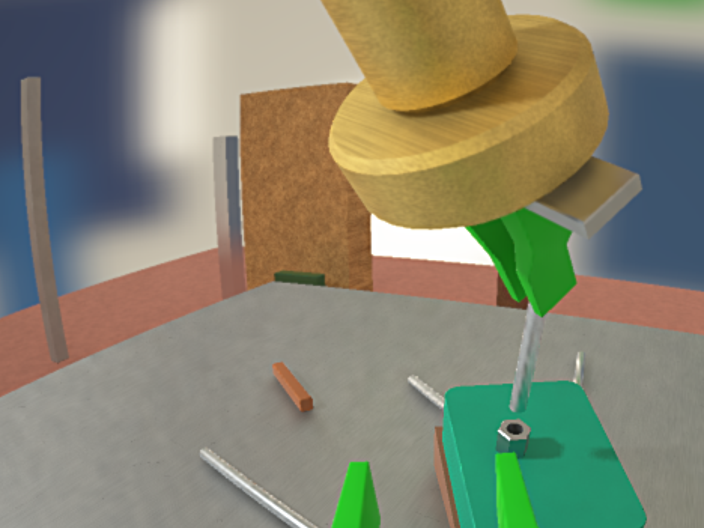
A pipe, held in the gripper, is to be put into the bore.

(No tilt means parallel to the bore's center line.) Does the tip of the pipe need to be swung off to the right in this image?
Yes.
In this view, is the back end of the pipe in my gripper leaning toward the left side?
No
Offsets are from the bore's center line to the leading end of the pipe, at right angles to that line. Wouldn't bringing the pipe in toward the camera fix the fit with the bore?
No
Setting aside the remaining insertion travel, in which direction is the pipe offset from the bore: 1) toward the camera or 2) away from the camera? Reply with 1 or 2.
1
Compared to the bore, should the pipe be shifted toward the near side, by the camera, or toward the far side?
Toward the far side, 4.7 mm.
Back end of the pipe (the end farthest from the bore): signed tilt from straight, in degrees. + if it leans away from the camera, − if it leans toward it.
-4°
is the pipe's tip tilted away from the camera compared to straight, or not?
yes
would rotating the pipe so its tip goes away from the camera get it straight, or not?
no
